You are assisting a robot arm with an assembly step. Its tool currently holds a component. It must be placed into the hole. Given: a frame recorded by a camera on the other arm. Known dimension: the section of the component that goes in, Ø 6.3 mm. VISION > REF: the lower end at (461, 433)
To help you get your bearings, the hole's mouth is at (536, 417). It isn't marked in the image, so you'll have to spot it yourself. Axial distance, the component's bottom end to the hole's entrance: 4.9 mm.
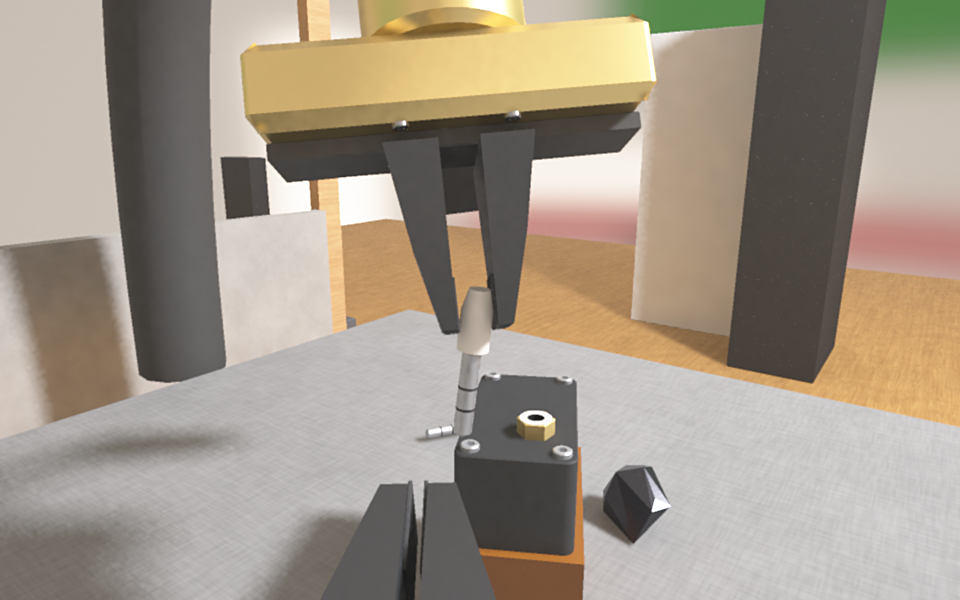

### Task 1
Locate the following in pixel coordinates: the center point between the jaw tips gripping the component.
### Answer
(477, 331)
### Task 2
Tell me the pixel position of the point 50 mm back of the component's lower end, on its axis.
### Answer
(479, 289)
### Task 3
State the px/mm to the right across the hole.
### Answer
2.7
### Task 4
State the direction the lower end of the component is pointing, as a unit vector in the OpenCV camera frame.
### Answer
[-0.12, 0.96, 0.25]
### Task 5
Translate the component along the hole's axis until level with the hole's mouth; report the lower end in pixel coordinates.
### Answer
(462, 446)
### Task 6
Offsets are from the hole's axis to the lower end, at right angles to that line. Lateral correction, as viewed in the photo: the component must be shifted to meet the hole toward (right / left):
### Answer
Right
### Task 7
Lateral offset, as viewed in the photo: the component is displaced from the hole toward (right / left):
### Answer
Left
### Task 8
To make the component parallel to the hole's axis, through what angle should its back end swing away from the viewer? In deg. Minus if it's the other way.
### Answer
0
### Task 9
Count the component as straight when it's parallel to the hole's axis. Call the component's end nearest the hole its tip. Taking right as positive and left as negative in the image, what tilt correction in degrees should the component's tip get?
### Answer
7°
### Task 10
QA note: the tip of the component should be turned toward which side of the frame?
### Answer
Right
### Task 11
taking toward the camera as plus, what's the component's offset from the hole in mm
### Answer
+23.7 mm
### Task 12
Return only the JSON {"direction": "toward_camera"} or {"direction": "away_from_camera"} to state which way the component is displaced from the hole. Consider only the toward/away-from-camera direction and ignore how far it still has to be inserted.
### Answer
{"direction": "toward_camera"}
